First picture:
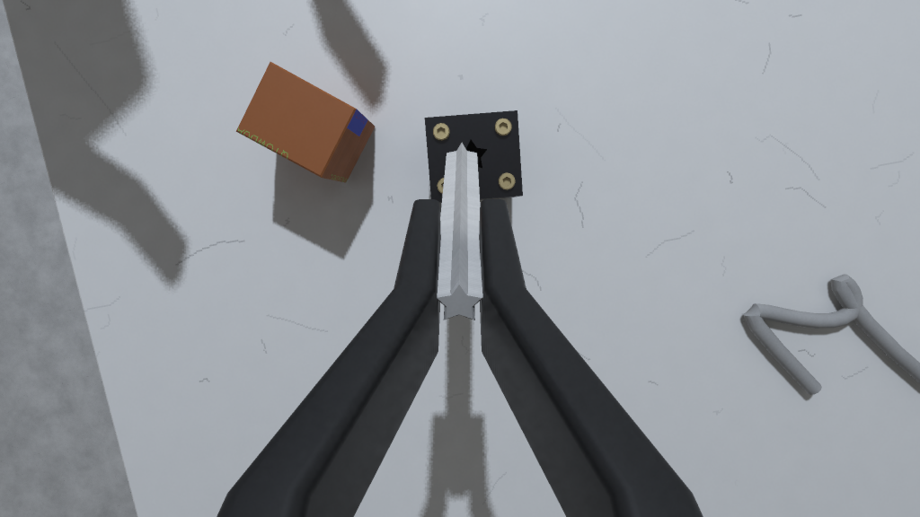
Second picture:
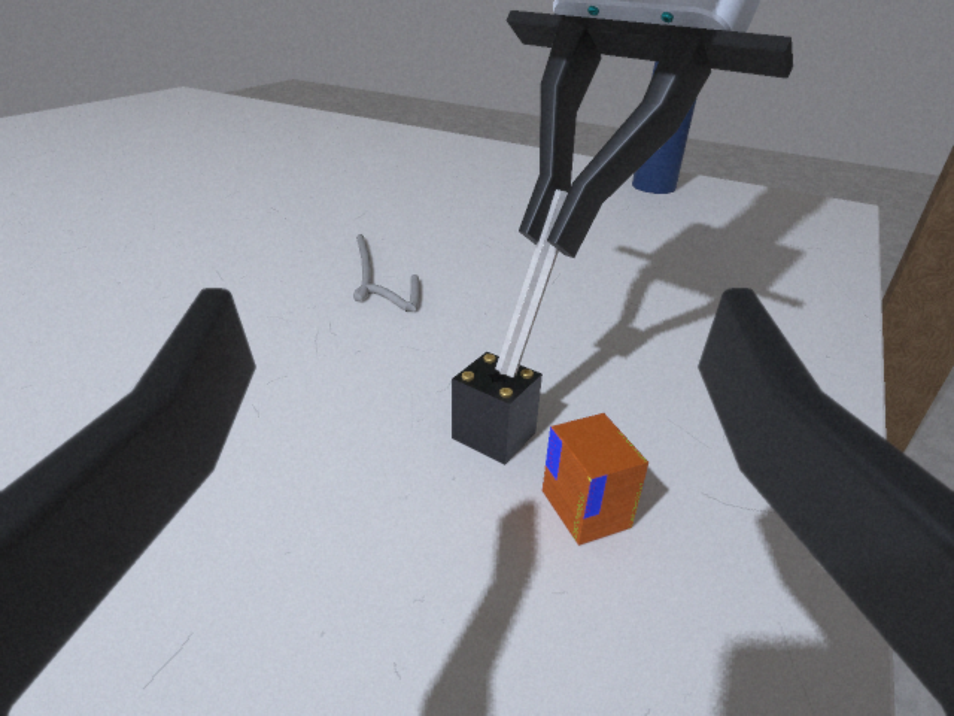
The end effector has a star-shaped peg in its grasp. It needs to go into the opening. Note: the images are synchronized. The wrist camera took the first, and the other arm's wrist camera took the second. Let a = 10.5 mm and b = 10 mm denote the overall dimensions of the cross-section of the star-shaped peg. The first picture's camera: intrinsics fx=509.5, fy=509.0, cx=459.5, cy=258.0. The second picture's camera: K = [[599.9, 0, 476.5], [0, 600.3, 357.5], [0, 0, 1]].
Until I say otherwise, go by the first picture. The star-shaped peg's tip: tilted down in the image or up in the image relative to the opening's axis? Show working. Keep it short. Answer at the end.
Tip at (461, 157)
50 mm back along its center line: (460, 221)
If it were straight, that would be at (462, 138)
The difference has a component of 82.4 px down in the image
At about 3.93 px/mm, that's 82.4 / 3.93 = 21.0 mm
Its tail end leans asin(21.0 / 50) = 25° that way, so its tip points up in the image
Final answer: up
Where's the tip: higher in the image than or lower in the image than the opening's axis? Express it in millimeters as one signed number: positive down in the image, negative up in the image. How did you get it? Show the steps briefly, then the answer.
Tip at (461, 157), opening at (472, 155)
Gap along the axis ≈ 3.4 mm
Pushed straight in, it lands at (461, 158)
Its miss has a component of 2.6 px down in the image
Scale that way ≈ 2.86 px/mm
Offset = 2.6 / 2.86 = 0.9 mm
Final answer: 0.9
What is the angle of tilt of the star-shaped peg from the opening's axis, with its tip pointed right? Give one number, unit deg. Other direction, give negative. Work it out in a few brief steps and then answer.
Tip at (461, 157)
50 mm back along its center line: (460, 221)
If it were straight, that would be at (462, 138)
The difference has a component of 1.8 px left
At about 3.9 px/mm, that's 1.8 / 3.9 = 0.5 mm
Its tail end leans asin(0.5 / 50) = 1° that way, so its tip points right
Final answer: 1
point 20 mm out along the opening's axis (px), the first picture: (473, 149)
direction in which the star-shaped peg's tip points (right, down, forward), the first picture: [0.01, -0.51, 0.86]
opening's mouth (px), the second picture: (498, 377)
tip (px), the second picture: (505, 373)
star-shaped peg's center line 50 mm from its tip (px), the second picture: (539, 272)
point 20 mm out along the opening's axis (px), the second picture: (500, 342)
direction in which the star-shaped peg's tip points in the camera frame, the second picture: [-0.30, 0.92, 0.24]
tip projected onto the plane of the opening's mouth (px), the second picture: (505, 379)
